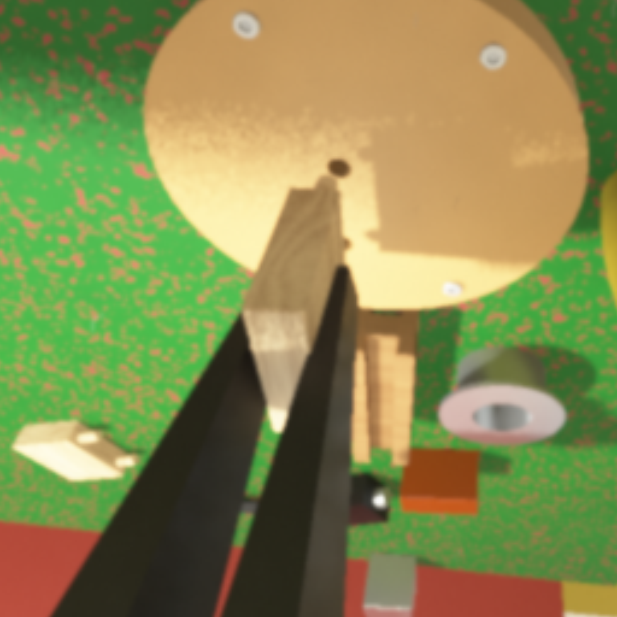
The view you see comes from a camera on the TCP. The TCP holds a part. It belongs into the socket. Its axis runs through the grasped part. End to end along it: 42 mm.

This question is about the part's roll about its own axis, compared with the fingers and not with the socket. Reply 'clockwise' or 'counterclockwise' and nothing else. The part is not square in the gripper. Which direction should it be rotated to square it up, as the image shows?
counterclockwise

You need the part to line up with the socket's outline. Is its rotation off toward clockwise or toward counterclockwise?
It's off toward counterclockwise.

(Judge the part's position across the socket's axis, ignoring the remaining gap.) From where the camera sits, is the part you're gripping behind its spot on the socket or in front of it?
In front

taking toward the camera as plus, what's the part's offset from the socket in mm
+5 mm

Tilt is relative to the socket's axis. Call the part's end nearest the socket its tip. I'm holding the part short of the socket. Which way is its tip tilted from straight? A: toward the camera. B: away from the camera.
B
